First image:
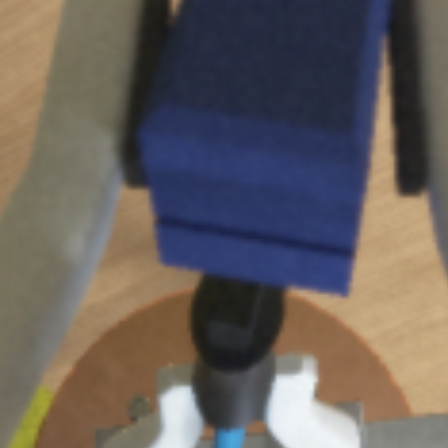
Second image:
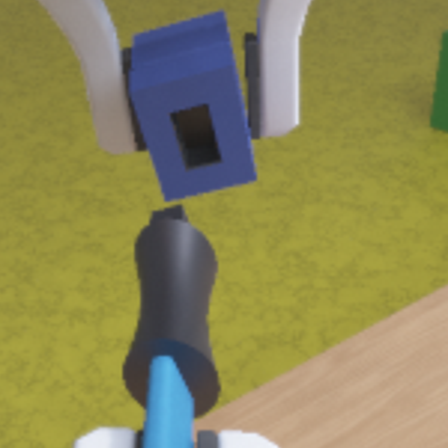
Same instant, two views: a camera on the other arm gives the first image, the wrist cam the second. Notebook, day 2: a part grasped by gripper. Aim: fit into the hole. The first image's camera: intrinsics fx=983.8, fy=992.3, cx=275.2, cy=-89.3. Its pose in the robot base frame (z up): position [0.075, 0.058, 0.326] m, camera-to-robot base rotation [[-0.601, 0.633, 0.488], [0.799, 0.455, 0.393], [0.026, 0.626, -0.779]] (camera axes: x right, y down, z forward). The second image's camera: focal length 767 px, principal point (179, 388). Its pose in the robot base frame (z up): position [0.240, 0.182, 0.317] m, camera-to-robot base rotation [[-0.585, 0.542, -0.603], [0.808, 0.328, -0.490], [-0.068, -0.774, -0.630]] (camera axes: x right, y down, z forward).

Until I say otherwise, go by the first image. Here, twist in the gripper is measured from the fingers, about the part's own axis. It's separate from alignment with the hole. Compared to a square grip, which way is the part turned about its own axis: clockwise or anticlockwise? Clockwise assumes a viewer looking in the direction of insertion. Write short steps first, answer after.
Across its tip, its midline runs from (220, 281) to (258, 291)
Square in the fingers, that would run from (219, 287) to (259, 284)
So it's rolled about 20° anticlockwise
So: Anticlockwise
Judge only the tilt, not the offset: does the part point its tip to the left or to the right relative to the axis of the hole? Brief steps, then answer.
Tip at (239, 286)
50 mm back along its center line: (231, 417)
If it were straight, that would be at (243, 422)
The difference has a component of 11.7 px to the left
At about 6.56 px/mm, that's 11.7 / 6.56 = 1.8 mm
Its back end leans asin(1.8 / 50) = 2° that way, so its tip points to the right
So: Right
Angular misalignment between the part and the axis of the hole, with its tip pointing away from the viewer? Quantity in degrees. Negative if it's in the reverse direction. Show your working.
Tip at (239, 286)
50 mm back along its center line: (231, 417)
If it were straight, that would be at (243, 422)
The difference has a component of 5.8 px away from the viewer
At about 7.13 px/mm, that's 5.8 / 7.13 = 0.8 mm
Its back end leans asin(0.8 / 50) = 1° that way, so its tip points toward the viewer
So: -1
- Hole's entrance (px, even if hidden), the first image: (274, 170)
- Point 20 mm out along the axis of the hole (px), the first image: (271, 261)
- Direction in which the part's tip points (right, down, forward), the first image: [0.05, -0.68, -0.74]
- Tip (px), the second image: (177, 232)
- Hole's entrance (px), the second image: (196, 138)
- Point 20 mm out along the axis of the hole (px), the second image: (200, 204)
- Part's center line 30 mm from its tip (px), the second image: (171, 382)
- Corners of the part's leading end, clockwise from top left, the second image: (151, 211), (182, 203), (201, 251), (172, 258)
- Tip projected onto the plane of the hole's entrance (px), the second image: (175, 140)
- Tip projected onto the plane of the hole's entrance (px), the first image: (236, 170)
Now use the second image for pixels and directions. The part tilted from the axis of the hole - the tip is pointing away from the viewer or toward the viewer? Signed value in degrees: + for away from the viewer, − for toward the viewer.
-1
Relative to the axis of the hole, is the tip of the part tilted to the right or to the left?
Right
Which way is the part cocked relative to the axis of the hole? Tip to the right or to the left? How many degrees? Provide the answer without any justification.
Right, 2°
